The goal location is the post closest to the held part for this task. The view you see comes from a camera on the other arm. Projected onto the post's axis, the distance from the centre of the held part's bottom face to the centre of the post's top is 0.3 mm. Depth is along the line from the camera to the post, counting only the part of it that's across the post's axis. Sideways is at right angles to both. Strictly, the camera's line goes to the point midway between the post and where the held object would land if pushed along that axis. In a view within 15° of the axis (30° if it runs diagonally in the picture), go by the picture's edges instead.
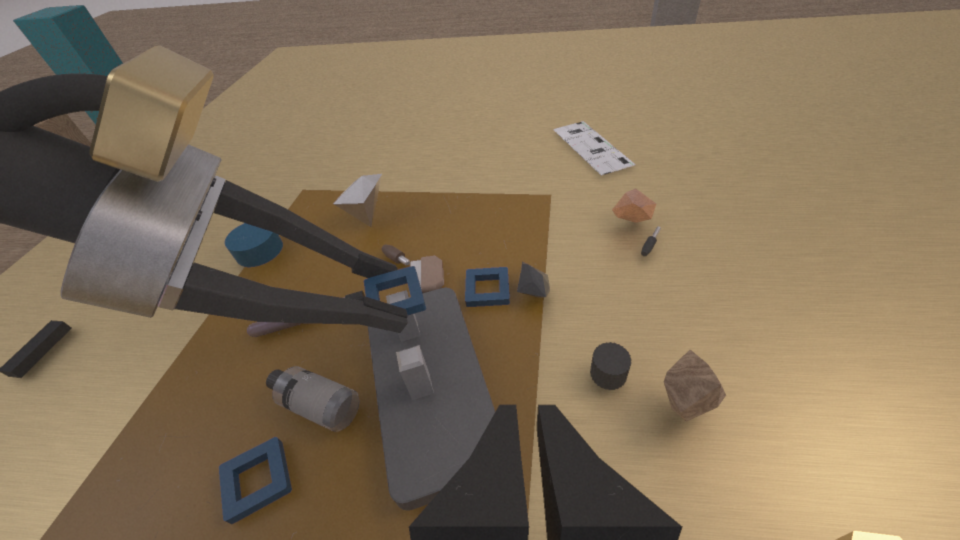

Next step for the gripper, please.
It's lined up and straight, so guide it straight on.
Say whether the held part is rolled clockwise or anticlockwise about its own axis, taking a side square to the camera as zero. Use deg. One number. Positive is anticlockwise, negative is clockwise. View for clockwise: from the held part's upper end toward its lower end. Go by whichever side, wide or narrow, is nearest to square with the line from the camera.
-7
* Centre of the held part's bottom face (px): [395, 298]
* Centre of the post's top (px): [397, 298]
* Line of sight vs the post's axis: 43 degrees
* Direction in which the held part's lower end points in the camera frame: [0.09, 0.70, 0.71]
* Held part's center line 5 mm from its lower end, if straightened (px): [393, 293]
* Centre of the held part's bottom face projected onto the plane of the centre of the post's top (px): [395, 298]
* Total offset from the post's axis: 1 mm
